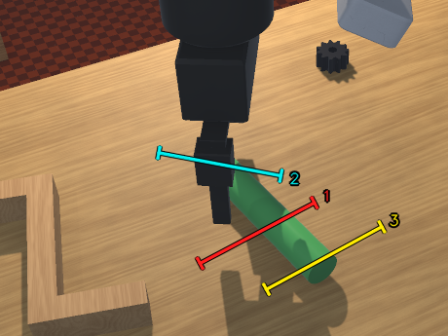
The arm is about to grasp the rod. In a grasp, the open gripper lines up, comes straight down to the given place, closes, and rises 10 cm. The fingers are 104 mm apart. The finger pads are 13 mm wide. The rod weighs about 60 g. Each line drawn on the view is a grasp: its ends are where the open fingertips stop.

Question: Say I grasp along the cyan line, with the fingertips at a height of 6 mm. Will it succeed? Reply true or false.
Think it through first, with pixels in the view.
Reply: Open fingertips: [158, 152] and [280, 175]
Way in: clear.
The fingers overlap it by 17 mm from their tips.
They only catch its edge, so the first finger pushes it aside.
Answer: false
